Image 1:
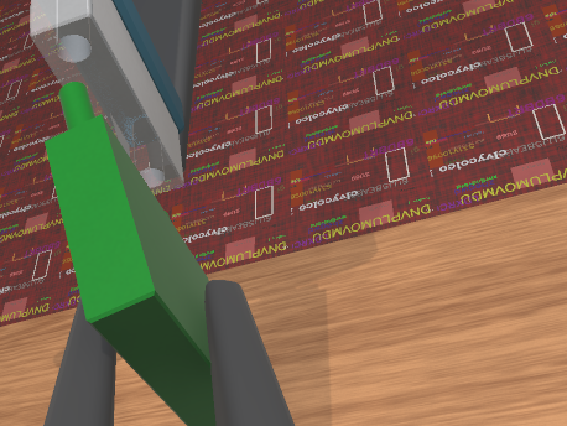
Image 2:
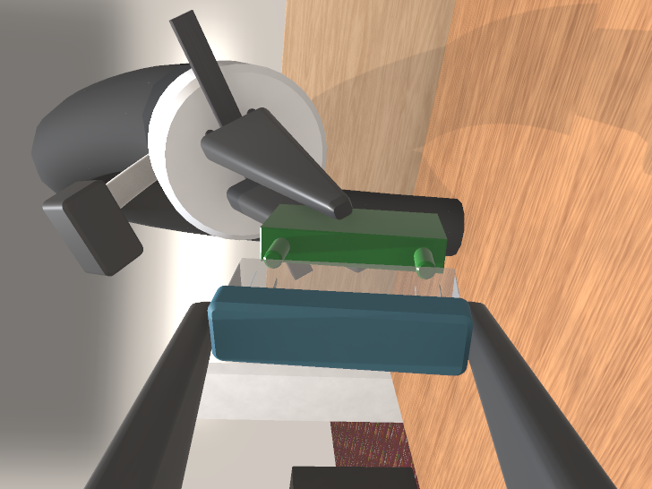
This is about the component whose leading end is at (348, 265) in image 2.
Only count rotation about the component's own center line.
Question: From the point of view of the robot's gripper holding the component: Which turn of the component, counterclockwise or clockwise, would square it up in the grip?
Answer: clockwise
